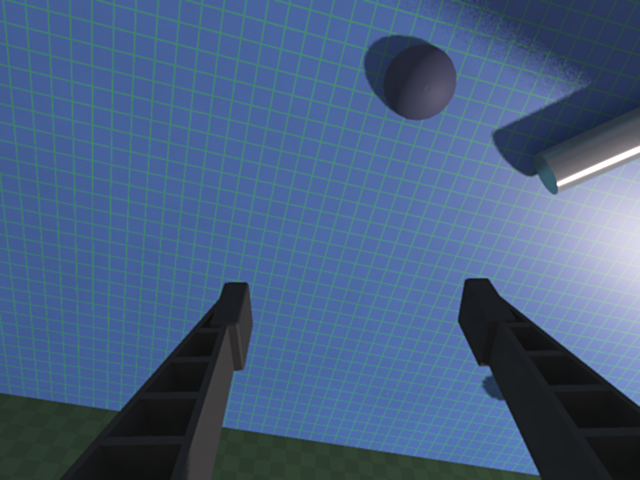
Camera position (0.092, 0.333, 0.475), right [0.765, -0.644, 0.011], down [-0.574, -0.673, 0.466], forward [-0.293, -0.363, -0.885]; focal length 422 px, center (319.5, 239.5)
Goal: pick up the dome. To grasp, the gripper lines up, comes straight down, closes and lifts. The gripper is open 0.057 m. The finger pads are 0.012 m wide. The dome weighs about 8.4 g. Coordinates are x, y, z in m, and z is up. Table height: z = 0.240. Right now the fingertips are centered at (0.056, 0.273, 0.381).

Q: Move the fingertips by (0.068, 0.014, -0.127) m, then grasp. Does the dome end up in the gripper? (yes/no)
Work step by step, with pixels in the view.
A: Open fingertips: (368, 51) and (487, 49)
Their height above the table: 0.014 m
Way in: clear.
The fingers overlap it by 0.001 m from their tips.
They meet a corner or a slope.
That's too steep for friction to hold.
Answer: no

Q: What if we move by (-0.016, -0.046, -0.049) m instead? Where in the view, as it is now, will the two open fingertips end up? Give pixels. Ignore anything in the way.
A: (316, 321) and (450, 319)

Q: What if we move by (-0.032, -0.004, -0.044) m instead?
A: (213, 285) and (359, 283)

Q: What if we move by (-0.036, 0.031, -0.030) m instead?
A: (119, 249) and (290, 246)

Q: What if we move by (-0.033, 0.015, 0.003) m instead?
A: (128, 339) and (334, 336)
